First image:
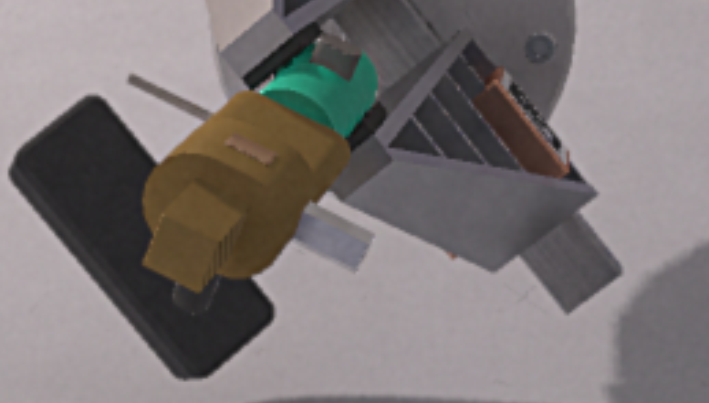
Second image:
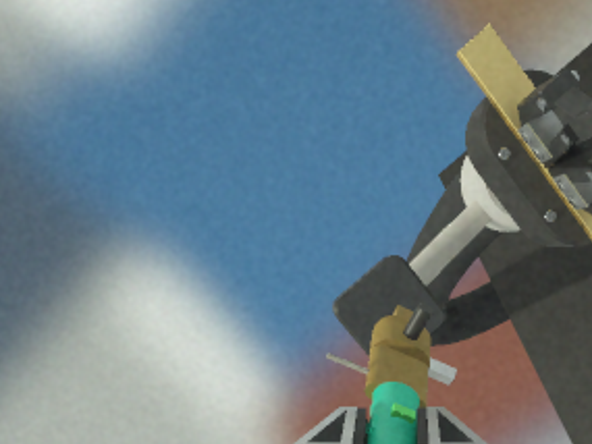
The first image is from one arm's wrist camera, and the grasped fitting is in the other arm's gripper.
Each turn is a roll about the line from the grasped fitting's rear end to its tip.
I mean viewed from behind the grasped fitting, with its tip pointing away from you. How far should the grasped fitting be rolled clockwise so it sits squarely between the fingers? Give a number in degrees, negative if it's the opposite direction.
-26
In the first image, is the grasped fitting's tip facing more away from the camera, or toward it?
toward
